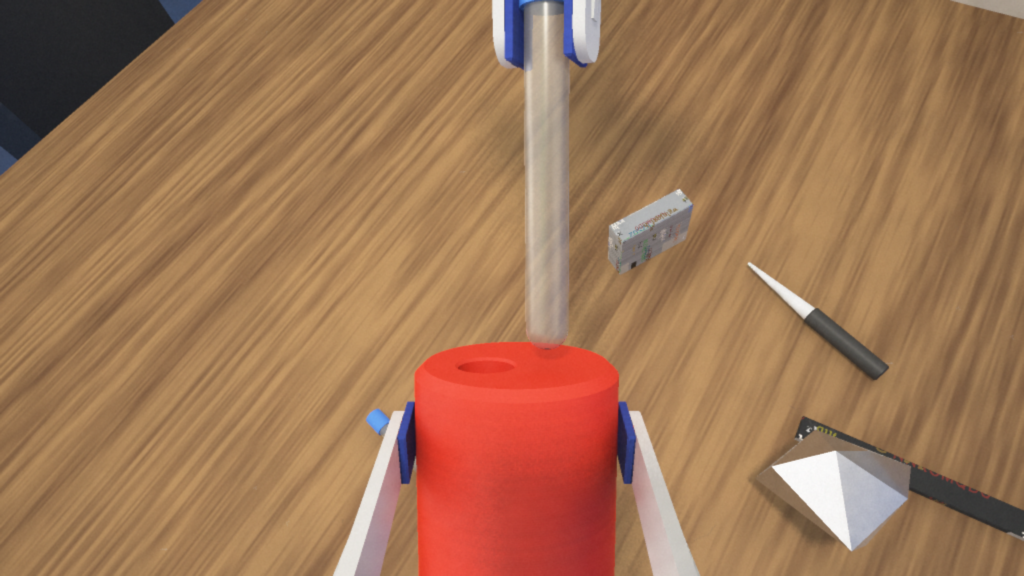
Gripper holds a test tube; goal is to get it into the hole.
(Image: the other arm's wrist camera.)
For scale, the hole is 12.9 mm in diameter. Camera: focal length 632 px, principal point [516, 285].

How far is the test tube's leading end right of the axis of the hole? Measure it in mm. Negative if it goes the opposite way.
+14
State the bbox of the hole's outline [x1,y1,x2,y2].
[457, 357, 514, 372]
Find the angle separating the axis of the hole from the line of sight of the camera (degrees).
75
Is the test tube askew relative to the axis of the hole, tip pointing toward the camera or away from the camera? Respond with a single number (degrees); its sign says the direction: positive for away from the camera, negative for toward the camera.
0
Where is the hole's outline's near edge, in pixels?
[484, 372]
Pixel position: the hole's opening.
[486, 364]
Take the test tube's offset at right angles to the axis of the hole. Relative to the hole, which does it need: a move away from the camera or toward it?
away
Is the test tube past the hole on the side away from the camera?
No
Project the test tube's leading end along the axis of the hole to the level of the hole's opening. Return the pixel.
[547, 368]
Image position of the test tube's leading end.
[547, 349]
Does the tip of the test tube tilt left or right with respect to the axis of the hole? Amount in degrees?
0 degrees
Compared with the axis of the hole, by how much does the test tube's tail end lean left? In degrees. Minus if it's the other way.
0
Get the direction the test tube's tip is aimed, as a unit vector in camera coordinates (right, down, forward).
[0.01, 0.99, 0.13]
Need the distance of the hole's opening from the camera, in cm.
14.6 cm
